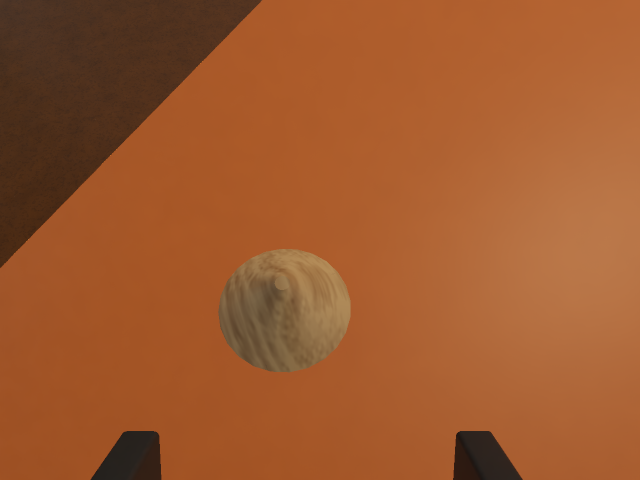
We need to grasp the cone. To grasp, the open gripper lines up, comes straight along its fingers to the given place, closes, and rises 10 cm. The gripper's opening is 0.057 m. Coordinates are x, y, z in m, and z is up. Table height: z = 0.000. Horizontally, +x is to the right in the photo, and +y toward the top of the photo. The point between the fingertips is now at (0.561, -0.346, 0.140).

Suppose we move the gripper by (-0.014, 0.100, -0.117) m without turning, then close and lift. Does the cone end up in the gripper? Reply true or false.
false

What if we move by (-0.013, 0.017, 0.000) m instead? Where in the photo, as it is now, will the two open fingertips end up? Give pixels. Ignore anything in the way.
(115, 379) and (383, 379)

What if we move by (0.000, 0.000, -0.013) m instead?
(177, 472) and (437, 472)

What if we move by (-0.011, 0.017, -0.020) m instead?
(151, 397) and (378, 397)

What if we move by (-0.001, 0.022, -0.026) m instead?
(199, 382) and (412, 382)
